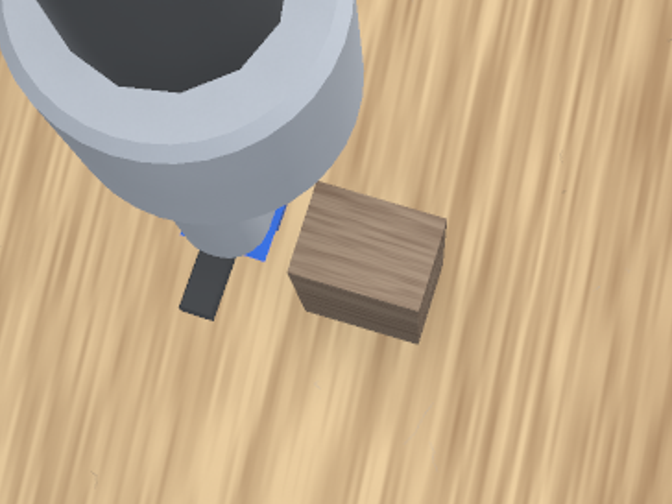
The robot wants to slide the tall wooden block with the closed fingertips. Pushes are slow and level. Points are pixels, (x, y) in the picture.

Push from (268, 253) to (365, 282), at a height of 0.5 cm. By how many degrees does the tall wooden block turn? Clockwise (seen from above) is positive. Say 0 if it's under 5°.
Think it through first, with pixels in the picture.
In the picture, it goes mostly right.
The center of mass is at (371, 268). Projected to the push's height, it's at (373, 285).
The push's line passes through the center of mass.
Pushing right, through the center of mass, slides it with almost no turn.
Answer: 0
